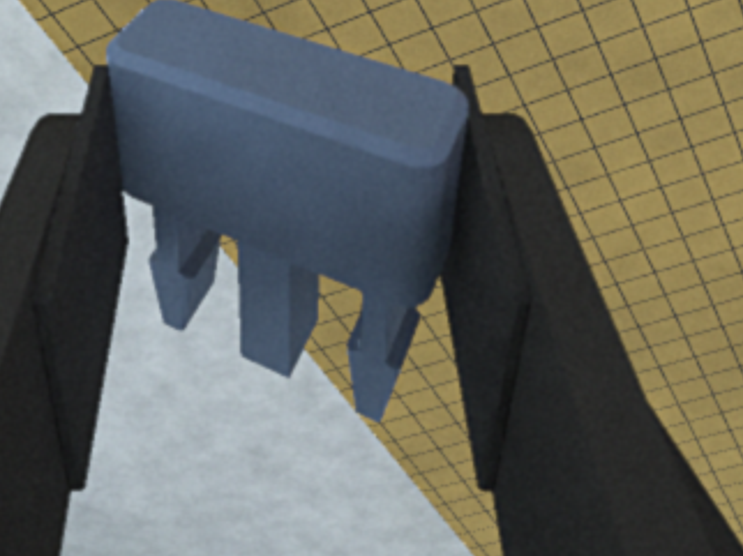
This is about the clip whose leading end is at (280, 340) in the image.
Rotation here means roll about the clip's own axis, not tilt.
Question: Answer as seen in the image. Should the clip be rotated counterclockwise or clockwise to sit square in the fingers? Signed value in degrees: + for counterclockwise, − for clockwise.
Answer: +26

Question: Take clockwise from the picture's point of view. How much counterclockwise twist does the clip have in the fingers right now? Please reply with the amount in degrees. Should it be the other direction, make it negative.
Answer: -26

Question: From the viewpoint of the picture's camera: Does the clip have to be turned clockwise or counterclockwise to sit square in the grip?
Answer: Counterclockwise

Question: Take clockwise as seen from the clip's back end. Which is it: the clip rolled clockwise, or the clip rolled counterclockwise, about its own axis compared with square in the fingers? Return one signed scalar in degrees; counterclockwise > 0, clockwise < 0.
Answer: -26
